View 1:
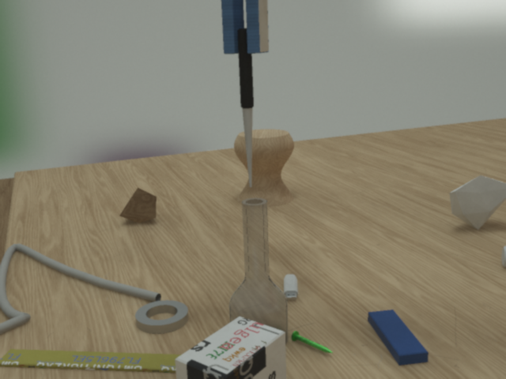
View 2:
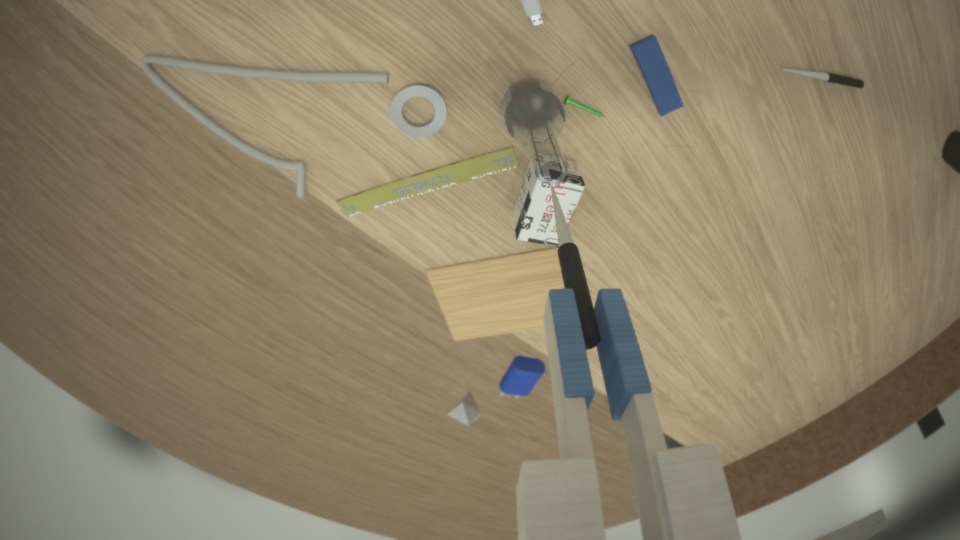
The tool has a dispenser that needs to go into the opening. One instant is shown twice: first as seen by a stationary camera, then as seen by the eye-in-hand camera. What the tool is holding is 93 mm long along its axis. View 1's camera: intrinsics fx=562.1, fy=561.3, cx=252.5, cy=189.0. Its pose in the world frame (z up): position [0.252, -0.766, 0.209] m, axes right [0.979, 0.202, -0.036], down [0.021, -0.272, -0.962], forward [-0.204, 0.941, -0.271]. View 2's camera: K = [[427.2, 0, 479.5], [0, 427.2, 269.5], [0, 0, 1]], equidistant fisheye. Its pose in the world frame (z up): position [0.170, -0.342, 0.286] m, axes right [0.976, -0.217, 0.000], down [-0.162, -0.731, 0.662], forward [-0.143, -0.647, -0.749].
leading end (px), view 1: (250, 186)
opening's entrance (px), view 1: (254, 201)
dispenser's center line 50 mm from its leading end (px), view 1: (247, 104)
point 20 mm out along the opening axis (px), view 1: (253, 170)
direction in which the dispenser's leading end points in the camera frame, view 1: [0.04, 0.97, 0.24]
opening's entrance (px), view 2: (551, 170)
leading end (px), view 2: (552, 187)
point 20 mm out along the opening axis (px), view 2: (557, 192)
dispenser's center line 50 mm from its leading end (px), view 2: (568, 253)
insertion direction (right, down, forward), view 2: [0.00, -0.66, 0.75]
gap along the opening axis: 10.2 mm
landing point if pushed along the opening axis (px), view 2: (549, 176)
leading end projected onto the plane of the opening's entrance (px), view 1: (251, 202)
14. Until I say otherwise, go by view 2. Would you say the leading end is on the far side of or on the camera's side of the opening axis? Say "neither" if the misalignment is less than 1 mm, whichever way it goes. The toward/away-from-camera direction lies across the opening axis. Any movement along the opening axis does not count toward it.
far side
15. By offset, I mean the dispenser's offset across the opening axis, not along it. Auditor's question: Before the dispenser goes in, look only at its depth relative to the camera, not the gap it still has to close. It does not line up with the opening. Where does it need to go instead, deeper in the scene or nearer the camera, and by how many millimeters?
Nearer the camera, 2.7 mm
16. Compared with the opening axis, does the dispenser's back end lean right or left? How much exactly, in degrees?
0°
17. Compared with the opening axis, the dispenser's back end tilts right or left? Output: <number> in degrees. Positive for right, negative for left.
0
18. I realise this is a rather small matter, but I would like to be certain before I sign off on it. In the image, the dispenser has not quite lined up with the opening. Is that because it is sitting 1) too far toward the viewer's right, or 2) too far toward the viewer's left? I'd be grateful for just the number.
2
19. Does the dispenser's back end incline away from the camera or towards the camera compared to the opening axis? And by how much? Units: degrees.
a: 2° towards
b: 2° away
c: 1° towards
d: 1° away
a
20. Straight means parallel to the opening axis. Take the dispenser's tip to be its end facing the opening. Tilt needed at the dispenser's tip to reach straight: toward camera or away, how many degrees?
Toward, 2°
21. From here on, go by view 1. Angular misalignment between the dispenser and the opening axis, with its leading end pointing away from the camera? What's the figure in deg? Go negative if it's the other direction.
-2
